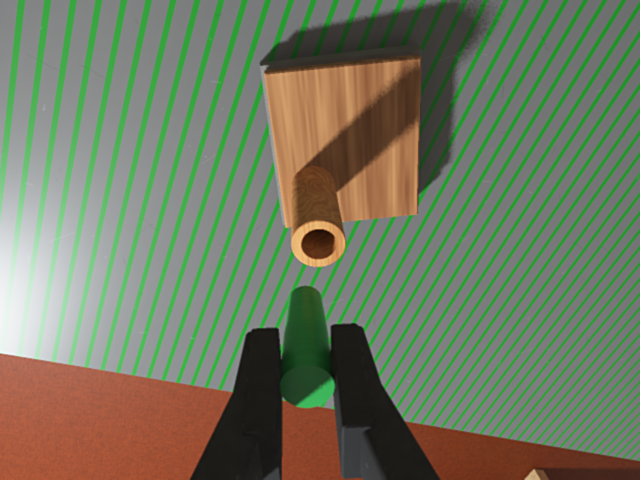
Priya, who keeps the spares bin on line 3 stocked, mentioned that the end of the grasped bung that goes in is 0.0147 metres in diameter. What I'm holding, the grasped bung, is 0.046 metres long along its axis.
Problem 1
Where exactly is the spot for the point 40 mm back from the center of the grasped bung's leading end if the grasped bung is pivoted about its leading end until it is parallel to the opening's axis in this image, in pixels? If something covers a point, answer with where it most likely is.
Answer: [309, 382]
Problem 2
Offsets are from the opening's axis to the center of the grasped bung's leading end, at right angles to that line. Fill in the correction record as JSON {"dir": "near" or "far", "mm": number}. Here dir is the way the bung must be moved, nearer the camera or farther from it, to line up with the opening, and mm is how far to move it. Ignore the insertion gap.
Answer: {"dir": "near", "mm": 4.5}
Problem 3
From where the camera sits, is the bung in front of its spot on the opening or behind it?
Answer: behind
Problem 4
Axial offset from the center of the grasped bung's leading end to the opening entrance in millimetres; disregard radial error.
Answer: 31.6 mm
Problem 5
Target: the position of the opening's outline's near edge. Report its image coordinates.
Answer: [317, 228]
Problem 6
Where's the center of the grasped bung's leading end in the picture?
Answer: [305, 299]
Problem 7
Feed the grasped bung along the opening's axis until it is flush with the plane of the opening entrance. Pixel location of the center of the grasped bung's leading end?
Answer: [303, 254]
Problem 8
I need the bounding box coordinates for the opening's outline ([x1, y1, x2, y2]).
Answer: [300, 228, 336, 259]
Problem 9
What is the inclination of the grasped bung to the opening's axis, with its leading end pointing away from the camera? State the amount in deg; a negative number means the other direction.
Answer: 5.3
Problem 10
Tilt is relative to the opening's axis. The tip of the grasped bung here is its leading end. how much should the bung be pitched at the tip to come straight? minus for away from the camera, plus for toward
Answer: +5.3°
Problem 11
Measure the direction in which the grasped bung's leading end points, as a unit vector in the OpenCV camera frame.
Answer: [-0.03, -0.43, 0.90]
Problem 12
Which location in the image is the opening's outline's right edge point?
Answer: [336, 243]
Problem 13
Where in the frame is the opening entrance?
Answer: [318, 244]
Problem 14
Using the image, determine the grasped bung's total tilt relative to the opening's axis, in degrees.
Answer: 5.3°
